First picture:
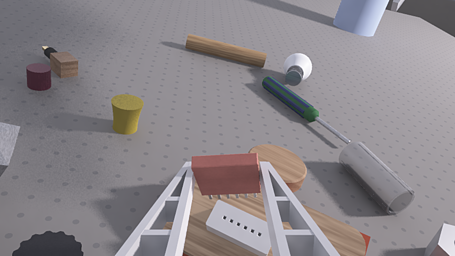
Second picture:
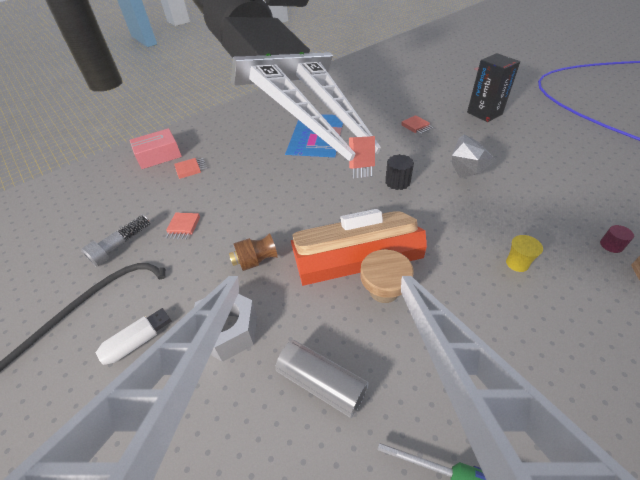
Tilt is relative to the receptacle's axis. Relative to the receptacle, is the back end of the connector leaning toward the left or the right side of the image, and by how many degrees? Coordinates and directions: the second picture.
Toward the right side, 6.9 degrees
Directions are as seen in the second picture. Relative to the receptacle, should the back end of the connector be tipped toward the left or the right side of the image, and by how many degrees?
Toward the left side, 6.9 degrees
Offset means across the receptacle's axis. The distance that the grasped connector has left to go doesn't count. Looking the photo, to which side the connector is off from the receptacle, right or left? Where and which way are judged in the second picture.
Right
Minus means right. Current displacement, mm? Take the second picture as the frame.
-5 mm
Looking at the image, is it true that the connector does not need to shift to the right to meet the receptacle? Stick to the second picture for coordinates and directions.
Yes
